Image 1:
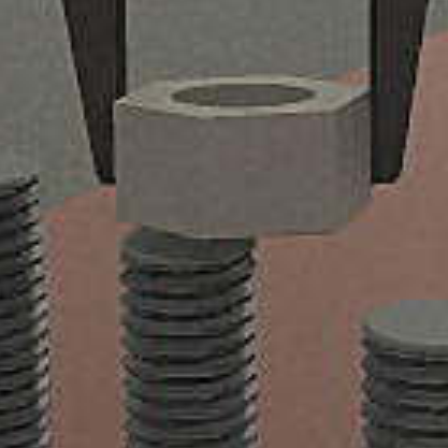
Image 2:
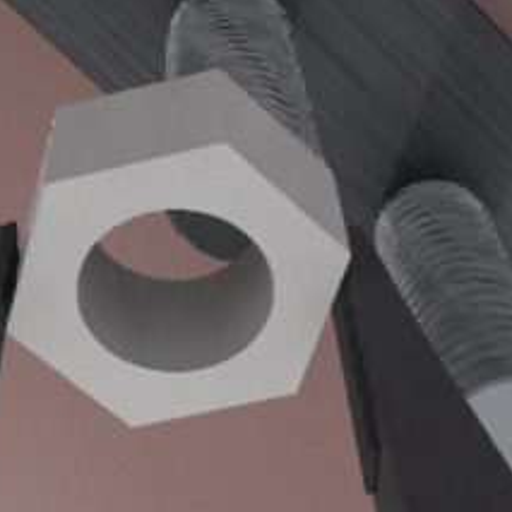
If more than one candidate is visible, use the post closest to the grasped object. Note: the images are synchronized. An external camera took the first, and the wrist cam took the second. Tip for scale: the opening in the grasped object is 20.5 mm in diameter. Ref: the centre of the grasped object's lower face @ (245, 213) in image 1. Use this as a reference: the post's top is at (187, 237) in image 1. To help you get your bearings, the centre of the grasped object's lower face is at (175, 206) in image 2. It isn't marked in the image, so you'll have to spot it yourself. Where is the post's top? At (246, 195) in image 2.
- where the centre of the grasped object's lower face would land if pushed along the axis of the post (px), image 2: (175, 192)
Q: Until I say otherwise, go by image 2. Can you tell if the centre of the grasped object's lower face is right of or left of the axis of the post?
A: left
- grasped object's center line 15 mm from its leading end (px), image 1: (243, 109)
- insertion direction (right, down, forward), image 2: [0.01, -0.37, 0.93]
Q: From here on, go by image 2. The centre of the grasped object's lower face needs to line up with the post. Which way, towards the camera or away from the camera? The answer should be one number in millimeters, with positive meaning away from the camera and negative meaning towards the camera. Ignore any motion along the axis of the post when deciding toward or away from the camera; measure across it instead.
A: 0.7
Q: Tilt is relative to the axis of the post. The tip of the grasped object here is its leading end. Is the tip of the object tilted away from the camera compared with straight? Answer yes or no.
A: no
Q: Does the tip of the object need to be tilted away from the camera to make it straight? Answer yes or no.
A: yes
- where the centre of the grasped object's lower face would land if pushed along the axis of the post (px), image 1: (245, 238)
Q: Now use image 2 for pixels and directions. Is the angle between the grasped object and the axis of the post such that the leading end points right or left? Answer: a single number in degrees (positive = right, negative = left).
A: 0
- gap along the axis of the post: 3.6 mm
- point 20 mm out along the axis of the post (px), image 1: (184, 101)
